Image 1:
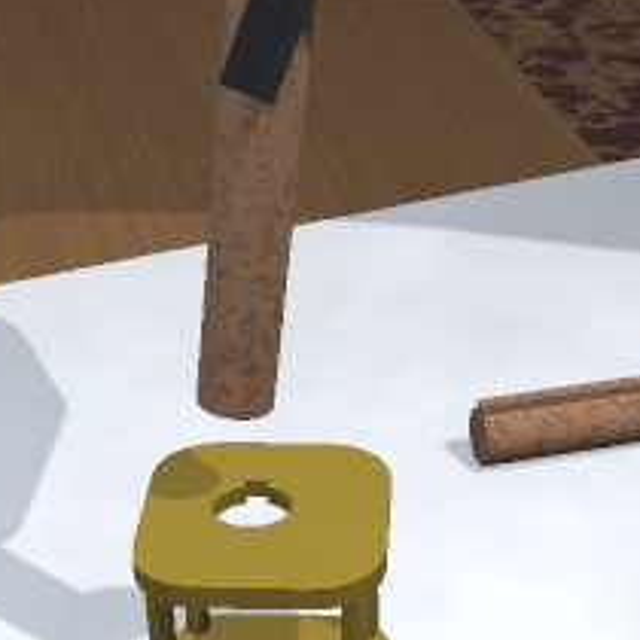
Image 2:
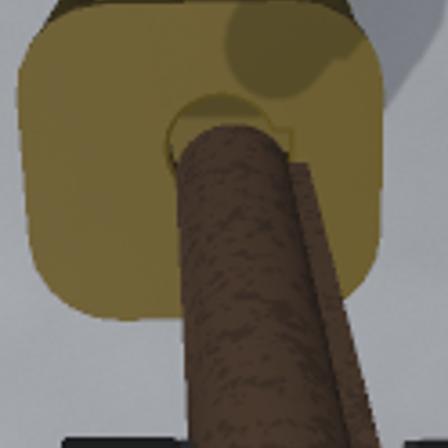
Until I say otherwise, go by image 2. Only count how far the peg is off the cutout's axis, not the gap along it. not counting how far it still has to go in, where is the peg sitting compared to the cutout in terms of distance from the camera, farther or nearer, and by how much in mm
nearer, 2.2 mm
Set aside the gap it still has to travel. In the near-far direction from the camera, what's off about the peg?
It's too near the camera.
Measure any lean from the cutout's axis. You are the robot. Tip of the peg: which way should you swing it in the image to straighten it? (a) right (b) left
a
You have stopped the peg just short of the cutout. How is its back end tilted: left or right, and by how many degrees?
Right, 2°
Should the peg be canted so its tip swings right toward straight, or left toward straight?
Right
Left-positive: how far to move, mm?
1.4 mm
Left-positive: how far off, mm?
-1.4 mm
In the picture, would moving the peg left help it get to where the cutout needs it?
Yes
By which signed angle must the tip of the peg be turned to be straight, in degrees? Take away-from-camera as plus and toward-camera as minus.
+7°
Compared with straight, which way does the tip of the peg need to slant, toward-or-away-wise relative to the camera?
Away from the camera
